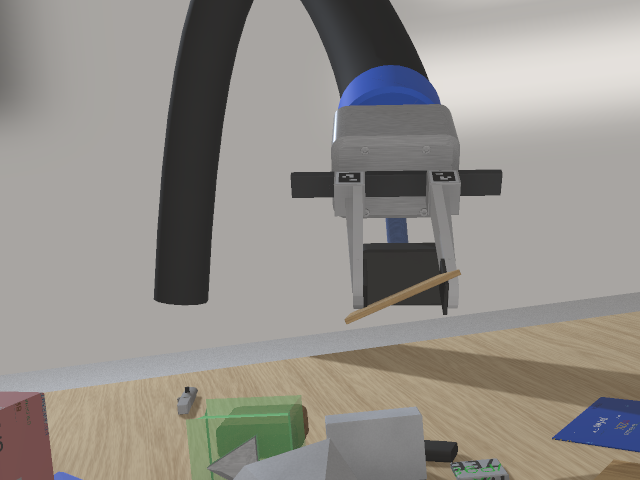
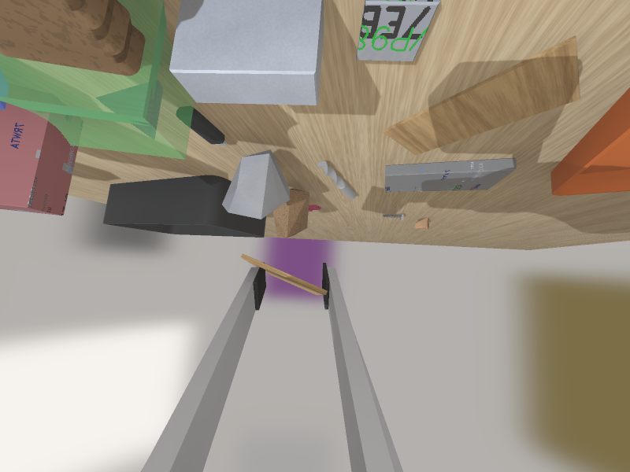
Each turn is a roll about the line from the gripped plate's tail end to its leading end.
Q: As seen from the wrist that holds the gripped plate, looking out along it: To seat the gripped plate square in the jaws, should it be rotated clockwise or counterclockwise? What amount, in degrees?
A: counterclockwise, 23°

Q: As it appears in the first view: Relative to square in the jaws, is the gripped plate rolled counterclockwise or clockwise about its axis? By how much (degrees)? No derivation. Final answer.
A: counterclockwise, 23°

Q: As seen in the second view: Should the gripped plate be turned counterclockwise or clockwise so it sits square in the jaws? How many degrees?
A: counterclockwise, 23°
